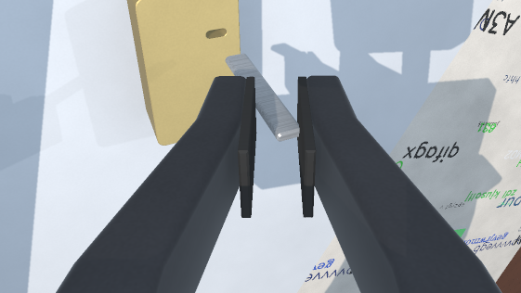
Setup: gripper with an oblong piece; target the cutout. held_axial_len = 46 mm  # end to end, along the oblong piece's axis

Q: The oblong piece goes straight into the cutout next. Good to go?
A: Yes. It's lined up and straight, so guide it straight in.
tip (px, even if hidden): [235, 57]
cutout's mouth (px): [216, 33]
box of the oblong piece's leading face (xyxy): [226, 54, 244, 61]
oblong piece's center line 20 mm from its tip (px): [256, 87]
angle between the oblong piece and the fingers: 24°
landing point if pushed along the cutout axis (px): [216, 33]
